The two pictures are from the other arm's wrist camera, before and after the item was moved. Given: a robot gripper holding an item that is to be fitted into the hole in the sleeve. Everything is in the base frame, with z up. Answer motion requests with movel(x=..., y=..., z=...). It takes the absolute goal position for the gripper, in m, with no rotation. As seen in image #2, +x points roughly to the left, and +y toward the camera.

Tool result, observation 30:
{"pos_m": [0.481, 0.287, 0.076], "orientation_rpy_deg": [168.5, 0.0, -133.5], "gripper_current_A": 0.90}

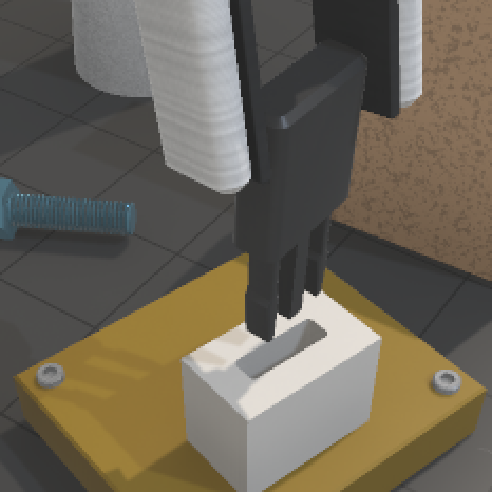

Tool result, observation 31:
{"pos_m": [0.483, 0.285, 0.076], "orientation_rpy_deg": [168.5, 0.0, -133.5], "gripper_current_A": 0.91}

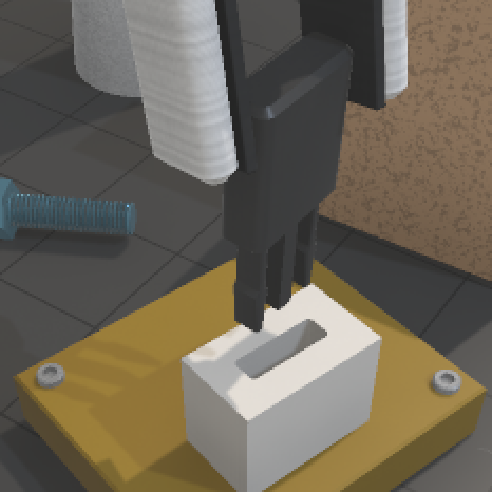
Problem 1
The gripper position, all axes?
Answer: [0.483, 0.285, 0.076]
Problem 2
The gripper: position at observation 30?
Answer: [0.481, 0.287, 0.076]
